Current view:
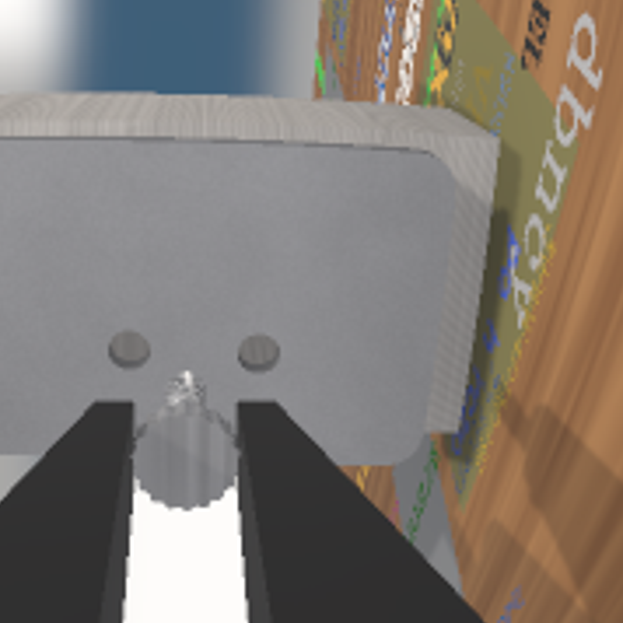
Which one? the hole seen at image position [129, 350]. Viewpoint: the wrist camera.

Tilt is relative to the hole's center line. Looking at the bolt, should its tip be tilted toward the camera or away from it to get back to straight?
toward

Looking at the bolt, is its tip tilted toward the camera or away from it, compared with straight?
away

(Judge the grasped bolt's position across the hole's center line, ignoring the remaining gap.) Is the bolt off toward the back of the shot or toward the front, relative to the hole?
Toward the back

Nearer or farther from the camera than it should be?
farther

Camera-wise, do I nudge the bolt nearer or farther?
nearer

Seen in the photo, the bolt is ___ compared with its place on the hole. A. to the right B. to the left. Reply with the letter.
A

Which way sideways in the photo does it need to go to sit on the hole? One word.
left
